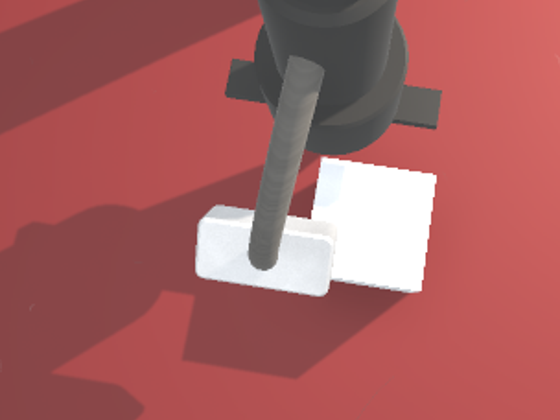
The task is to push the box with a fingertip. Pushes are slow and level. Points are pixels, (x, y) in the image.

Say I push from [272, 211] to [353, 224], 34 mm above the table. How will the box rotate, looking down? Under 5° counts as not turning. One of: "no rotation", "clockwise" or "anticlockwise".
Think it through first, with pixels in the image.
In the image, it goes mostly right.
The center of mass is at [368, 228].
The push's line passes through the center of mass.
Pushing right, through the center of mass, slides it with almost no turn.
Answer: no rotation
